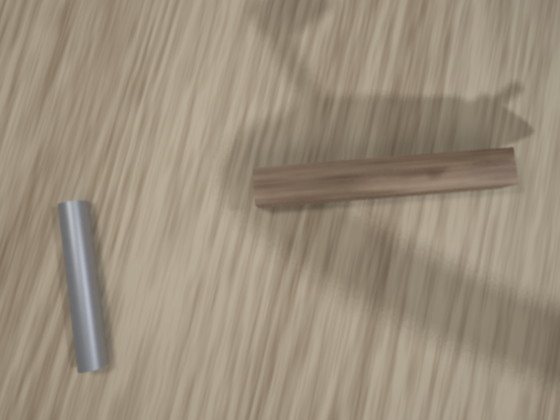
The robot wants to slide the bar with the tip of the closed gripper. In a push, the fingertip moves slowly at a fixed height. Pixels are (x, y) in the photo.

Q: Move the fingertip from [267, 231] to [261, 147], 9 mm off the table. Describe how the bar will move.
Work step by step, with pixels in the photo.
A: In the photo, it goes mostly up.
The center of mass is at [381, 178].
The push's line passes left of the center of mass.
Pushing up, left of the center of mass, turns it clockwise.
Answer: It slides, and turns clockwise by about 25° (seen from above).
